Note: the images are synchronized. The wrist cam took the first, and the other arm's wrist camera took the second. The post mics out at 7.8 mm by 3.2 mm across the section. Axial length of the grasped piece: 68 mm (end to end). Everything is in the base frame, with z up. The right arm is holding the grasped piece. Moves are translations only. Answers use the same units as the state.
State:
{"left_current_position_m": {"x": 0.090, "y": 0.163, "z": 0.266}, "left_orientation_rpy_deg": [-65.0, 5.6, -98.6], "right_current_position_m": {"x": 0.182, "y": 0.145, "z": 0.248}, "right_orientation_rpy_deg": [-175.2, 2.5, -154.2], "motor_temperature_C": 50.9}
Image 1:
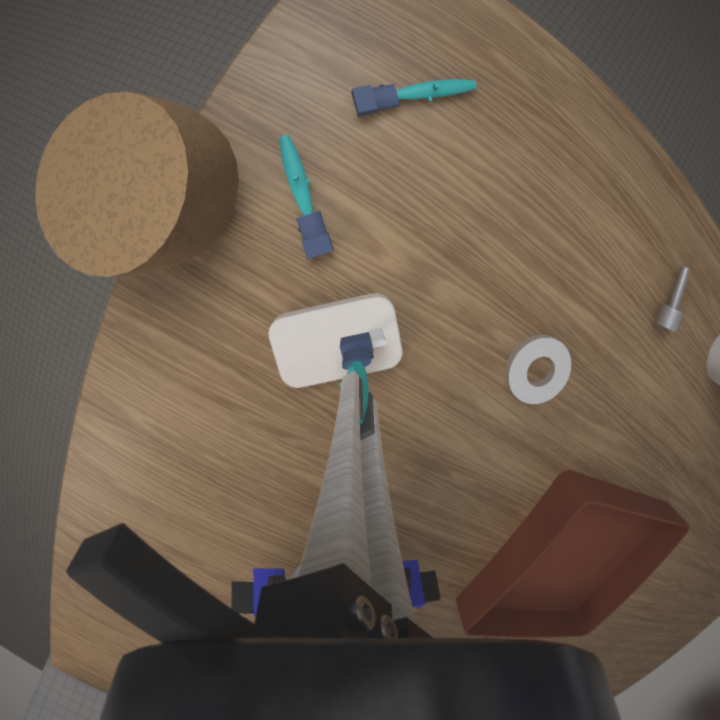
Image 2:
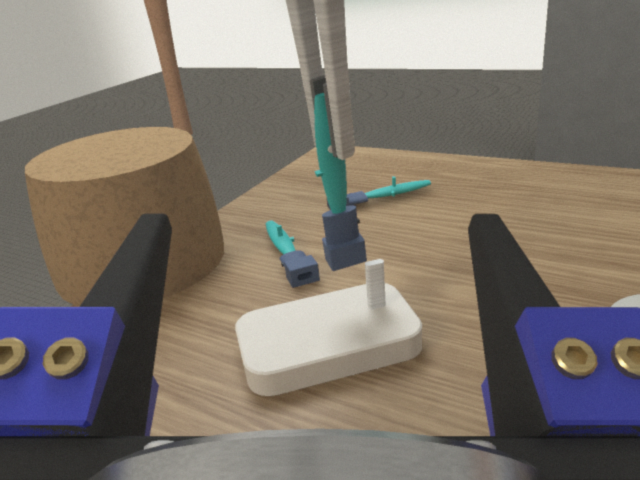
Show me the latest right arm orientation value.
[-175.2, 2.5, -154.2]
